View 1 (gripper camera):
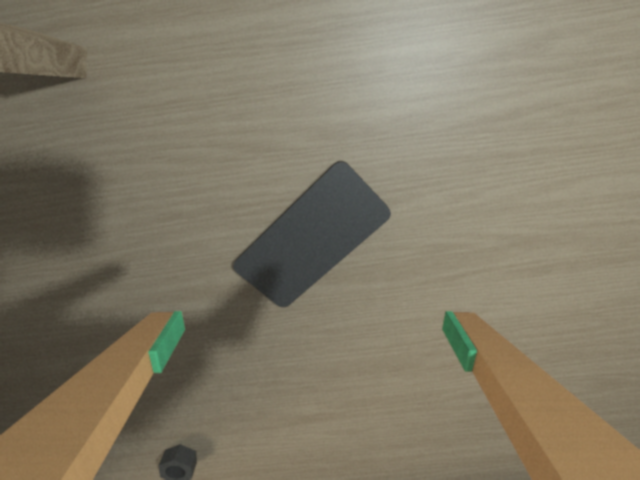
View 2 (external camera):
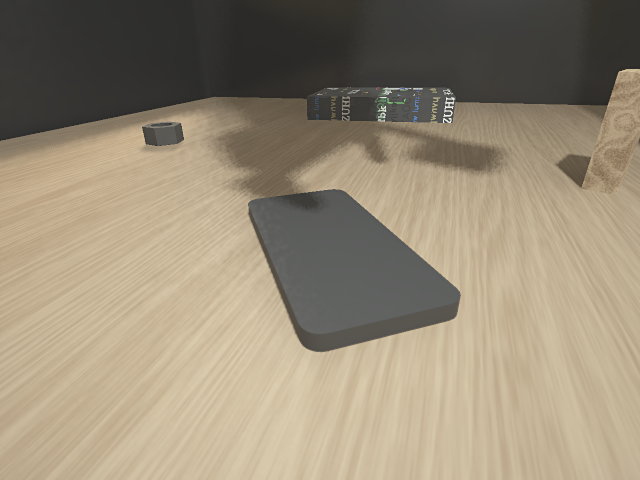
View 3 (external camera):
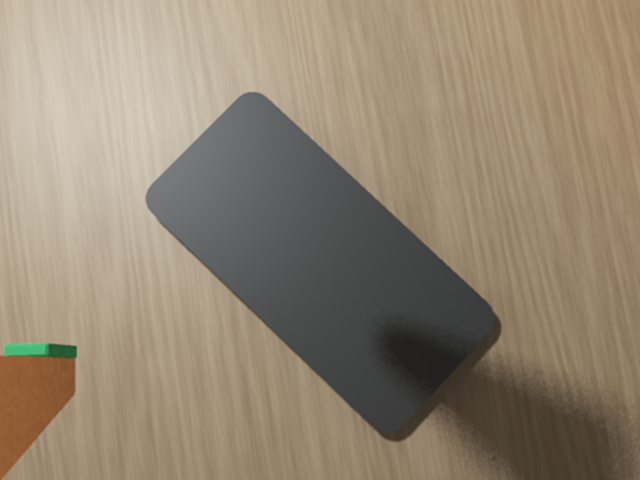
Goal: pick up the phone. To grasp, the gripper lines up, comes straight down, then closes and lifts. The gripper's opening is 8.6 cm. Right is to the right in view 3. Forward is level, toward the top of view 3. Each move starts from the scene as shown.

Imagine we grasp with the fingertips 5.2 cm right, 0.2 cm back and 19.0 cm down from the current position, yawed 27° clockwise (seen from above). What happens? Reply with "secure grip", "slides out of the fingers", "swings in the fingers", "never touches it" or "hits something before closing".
secure grip

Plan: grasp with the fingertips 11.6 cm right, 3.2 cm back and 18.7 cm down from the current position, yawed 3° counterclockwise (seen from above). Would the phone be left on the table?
Yes

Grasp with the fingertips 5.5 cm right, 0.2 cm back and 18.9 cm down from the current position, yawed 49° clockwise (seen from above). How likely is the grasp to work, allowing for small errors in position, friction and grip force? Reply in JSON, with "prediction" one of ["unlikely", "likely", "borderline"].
{"prediction": "likely"}

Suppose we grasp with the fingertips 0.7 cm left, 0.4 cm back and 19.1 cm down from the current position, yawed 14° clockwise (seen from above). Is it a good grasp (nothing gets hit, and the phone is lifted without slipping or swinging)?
No.

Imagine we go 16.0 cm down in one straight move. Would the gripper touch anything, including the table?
No

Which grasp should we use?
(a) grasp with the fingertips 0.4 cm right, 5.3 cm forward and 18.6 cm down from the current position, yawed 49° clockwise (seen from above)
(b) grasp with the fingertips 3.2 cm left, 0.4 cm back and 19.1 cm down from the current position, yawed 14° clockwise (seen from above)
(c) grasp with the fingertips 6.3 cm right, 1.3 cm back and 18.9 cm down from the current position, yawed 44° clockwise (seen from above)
(c)
